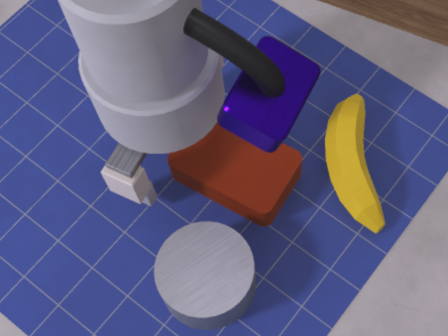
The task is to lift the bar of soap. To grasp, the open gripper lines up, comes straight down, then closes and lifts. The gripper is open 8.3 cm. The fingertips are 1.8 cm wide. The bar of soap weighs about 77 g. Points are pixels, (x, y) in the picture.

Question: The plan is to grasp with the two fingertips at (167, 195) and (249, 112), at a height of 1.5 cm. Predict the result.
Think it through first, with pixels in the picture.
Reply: Way in: clear.
The fingers overlap it by 0.9 cm from their tips.
Width at the pads: 5.5 cm
Once gripped, the pads press on it about 5° from head-on.
Weight: about 77 g
Center of mass: (235, 165), 1.9 cm horizontally from the middle of where it's gripped
The pads can hold that.
Answer: It's held firmly, and lifts cleanly.
